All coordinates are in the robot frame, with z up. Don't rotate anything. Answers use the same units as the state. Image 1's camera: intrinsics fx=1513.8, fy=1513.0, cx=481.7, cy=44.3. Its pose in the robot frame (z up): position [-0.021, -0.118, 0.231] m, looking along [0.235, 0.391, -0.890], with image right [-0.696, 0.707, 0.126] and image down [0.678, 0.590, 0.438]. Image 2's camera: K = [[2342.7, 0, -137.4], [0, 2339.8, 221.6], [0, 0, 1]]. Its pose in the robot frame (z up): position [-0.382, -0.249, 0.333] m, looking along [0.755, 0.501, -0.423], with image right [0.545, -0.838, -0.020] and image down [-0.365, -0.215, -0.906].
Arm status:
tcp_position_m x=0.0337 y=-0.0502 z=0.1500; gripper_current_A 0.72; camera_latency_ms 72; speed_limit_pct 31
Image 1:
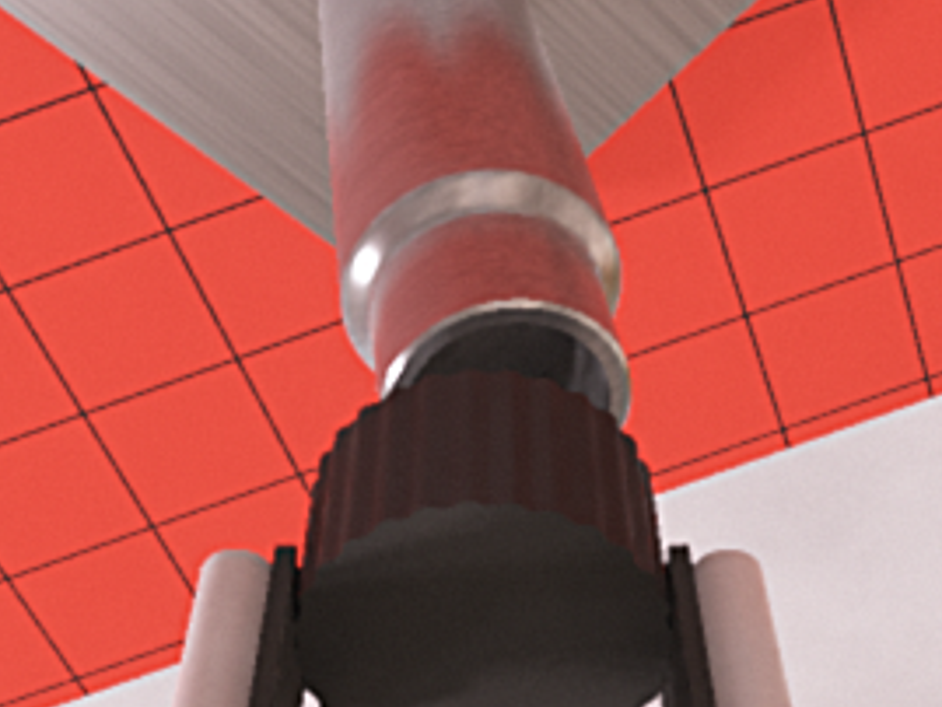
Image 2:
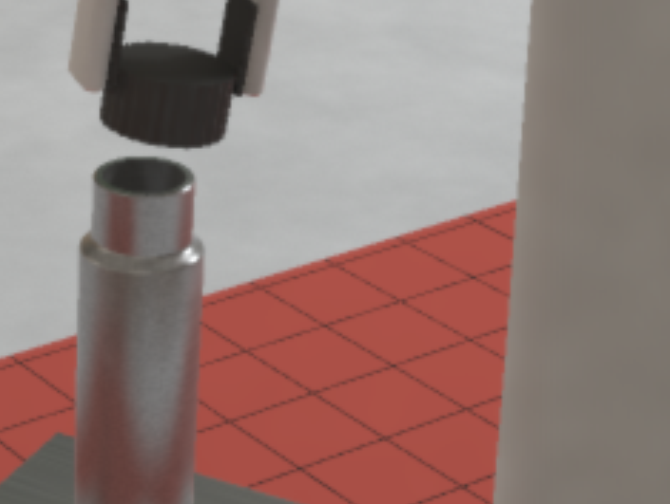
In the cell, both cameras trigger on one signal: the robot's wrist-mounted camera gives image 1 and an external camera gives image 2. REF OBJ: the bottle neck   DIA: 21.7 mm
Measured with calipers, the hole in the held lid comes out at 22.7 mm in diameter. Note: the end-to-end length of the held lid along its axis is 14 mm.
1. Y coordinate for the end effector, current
-0.0502 m
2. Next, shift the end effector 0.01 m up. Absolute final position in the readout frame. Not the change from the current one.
x=0.0337 y=-0.0502 z=0.1600
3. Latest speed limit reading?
31%
